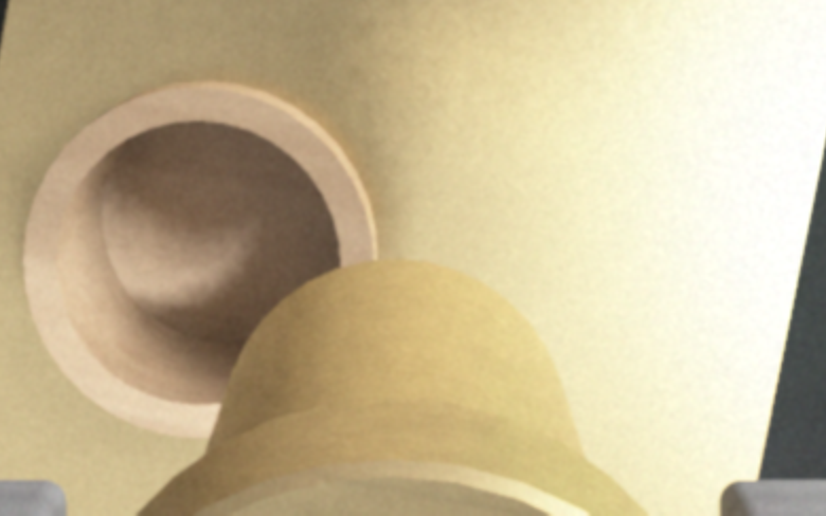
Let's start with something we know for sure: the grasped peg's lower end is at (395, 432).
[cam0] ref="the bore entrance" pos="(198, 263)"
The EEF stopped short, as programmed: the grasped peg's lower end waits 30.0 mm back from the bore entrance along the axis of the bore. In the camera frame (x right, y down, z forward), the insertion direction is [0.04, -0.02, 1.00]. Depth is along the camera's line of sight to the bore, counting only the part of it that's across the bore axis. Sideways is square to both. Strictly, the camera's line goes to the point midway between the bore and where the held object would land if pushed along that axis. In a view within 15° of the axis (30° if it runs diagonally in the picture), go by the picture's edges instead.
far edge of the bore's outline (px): (148, 394)
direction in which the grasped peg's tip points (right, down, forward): [0.00, 0.00, 1.00]
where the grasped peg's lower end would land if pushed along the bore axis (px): (411, 311)
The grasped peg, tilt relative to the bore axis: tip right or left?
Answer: left
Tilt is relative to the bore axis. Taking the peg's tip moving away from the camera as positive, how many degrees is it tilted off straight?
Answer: 2°
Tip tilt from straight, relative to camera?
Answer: 2° away from the camera.
